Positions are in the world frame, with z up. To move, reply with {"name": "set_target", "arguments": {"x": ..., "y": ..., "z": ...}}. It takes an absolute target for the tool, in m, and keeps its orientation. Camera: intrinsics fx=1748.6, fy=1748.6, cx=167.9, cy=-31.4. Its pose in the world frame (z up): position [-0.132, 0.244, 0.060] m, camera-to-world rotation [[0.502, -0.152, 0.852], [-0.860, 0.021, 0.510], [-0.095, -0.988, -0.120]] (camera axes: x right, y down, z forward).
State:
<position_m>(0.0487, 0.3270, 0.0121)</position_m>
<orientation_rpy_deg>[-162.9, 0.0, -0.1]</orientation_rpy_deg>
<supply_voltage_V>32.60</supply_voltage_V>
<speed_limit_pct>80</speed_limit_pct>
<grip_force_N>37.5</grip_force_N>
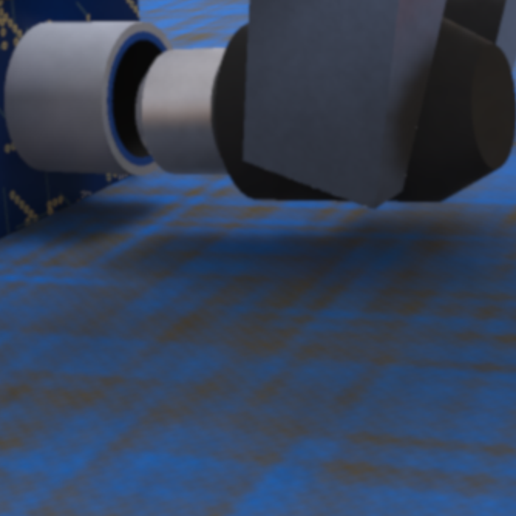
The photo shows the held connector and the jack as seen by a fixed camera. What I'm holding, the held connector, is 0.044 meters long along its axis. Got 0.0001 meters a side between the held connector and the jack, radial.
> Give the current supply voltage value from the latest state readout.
32.60 V
